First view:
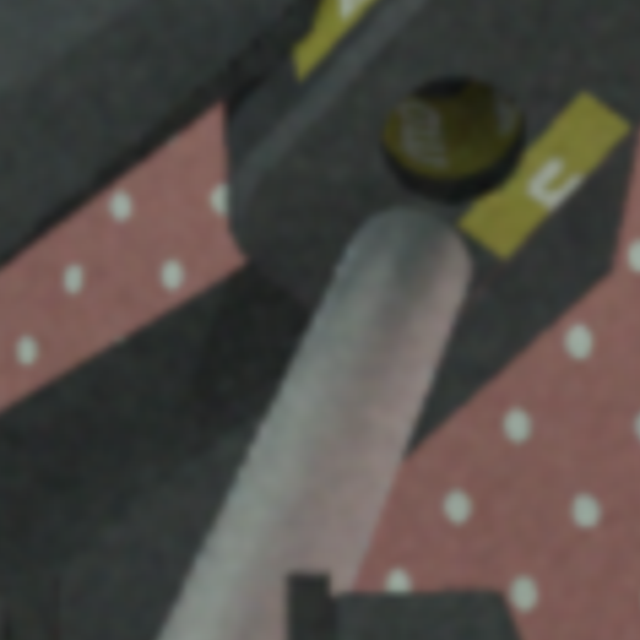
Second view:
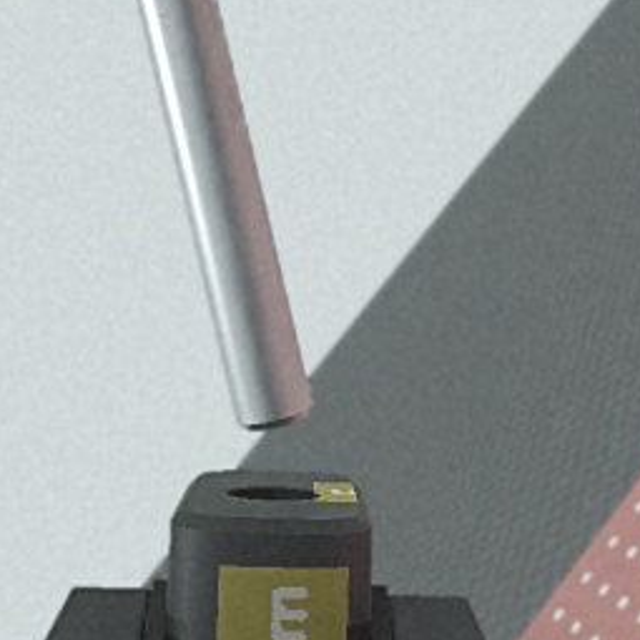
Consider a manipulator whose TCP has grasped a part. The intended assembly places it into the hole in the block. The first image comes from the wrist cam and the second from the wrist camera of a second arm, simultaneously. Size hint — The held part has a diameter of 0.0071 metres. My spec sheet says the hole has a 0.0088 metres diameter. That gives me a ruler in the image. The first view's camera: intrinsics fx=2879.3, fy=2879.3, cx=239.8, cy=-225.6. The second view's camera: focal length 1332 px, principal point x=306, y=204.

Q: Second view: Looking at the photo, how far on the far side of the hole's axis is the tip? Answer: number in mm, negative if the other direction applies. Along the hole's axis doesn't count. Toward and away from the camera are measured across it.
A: -4.9

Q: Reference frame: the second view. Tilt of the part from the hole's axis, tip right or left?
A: right

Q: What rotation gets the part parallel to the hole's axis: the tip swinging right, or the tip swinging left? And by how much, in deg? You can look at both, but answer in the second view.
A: 15° left

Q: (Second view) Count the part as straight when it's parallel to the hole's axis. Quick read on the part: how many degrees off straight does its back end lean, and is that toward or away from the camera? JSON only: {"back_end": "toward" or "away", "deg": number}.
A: {"back_end": "toward", "deg": 5}

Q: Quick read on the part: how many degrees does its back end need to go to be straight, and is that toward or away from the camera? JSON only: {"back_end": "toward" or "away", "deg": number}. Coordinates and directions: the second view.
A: {"back_end": "away", "deg": 5}
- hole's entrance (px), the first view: x=454, y=143
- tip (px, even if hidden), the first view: x=411, y=259
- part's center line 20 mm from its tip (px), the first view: x=343, y=416
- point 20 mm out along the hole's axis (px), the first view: x=486, y=320
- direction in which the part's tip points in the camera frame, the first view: [0.23, -0.25, 0.94]
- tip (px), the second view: x=276, y=423
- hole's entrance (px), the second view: x=273, y=492
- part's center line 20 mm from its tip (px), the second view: x=225, y=204
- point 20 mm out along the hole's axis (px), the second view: x=280, y=276
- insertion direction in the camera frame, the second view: [-0.03, 1.00, -0.07]
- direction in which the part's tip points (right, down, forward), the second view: [0.23, 0.97, 0.02]
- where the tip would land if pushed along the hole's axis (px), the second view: x=274, y=501
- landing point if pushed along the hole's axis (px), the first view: x=403, y=200
